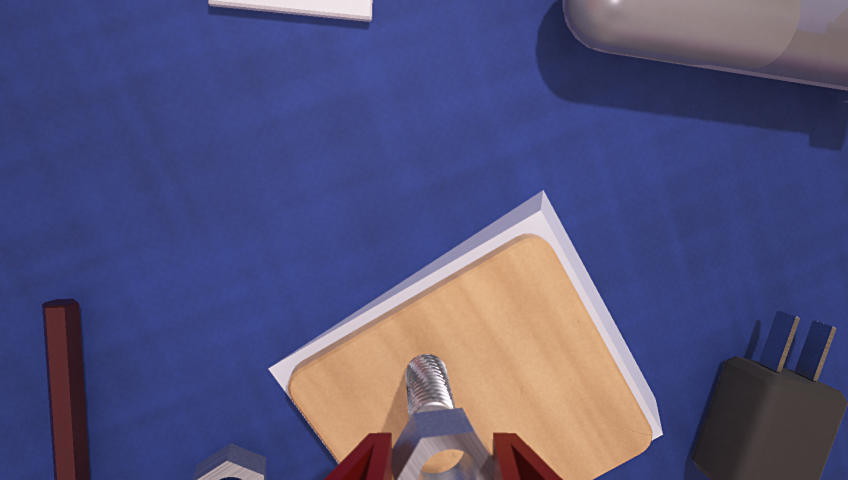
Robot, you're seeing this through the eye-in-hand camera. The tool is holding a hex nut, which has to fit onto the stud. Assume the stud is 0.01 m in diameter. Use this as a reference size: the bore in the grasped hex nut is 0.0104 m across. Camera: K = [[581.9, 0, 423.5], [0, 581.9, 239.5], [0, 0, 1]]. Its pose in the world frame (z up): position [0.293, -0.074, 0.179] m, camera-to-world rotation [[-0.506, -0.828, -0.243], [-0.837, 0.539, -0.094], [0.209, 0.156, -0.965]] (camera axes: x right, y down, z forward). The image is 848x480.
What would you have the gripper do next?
Swing the hex nut's back end 8 deg left, pivoting on its leading end. Then slide it straight on.
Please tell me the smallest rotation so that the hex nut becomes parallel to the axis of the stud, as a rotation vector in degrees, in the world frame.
[-7, 3, -1]
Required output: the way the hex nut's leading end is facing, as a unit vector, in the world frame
[0.06, -0.05, -1.00]
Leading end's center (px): (437, 448)
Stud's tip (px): (433, 424)
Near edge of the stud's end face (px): (430, 403)
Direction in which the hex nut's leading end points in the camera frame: [-0.19, -0.23, 0.95]
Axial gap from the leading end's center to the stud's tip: 7.8 mm
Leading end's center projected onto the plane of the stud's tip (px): (434, 425)
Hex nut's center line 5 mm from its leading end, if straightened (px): (440, 465)
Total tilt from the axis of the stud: 8 deg
